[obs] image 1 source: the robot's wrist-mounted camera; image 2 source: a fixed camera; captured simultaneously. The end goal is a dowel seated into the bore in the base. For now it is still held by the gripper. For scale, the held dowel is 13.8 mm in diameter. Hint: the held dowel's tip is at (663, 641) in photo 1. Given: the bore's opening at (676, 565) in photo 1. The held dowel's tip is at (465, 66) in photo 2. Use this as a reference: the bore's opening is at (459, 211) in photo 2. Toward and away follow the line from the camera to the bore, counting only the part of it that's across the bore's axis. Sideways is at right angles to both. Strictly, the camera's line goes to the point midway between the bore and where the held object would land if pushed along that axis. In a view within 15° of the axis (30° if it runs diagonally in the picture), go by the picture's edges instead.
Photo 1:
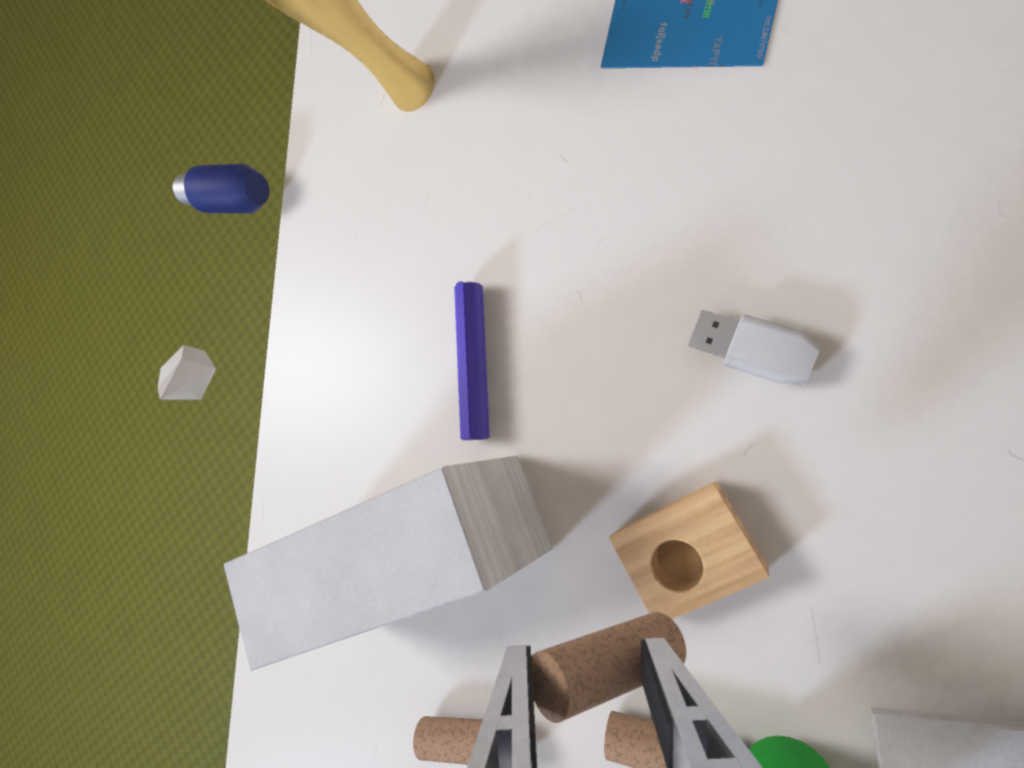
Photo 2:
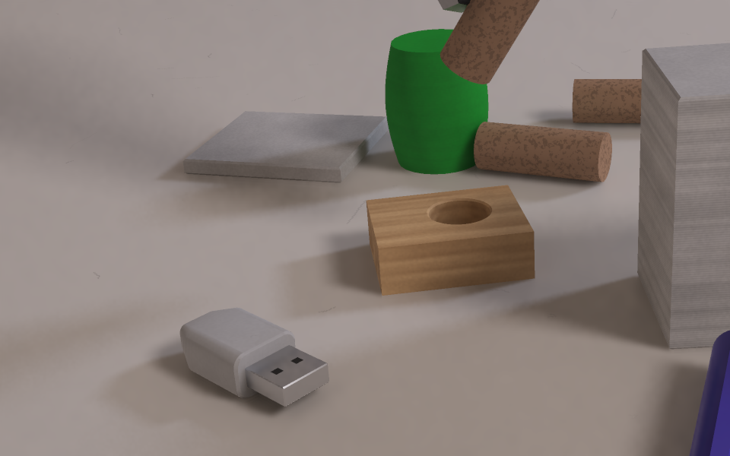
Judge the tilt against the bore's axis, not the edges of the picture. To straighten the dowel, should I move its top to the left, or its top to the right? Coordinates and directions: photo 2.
Top to the left
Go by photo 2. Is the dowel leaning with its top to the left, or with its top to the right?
Top to the right
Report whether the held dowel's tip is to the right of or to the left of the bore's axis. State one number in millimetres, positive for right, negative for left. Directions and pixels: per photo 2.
3.0
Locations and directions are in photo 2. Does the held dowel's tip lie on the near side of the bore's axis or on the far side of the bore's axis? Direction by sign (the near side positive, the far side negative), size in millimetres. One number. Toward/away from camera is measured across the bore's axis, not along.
-10.1
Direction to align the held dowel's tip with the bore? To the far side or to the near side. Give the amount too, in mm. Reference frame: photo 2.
10.1 mm to the near side
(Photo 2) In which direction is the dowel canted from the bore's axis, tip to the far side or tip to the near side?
far side
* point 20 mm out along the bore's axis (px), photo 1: (667, 583)
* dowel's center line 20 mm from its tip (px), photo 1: (604, 664)
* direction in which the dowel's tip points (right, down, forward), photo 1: [0.82, 0.00, 0.57]
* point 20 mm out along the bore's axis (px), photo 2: (455, 133)
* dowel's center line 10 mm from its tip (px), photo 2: (485, 32)
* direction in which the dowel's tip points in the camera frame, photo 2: [-0.43, 0.73, 0.53]
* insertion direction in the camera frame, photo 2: [0.08, 0.91, 0.41]
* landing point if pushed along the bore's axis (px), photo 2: (470, 194)
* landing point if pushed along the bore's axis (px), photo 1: (680, 602)
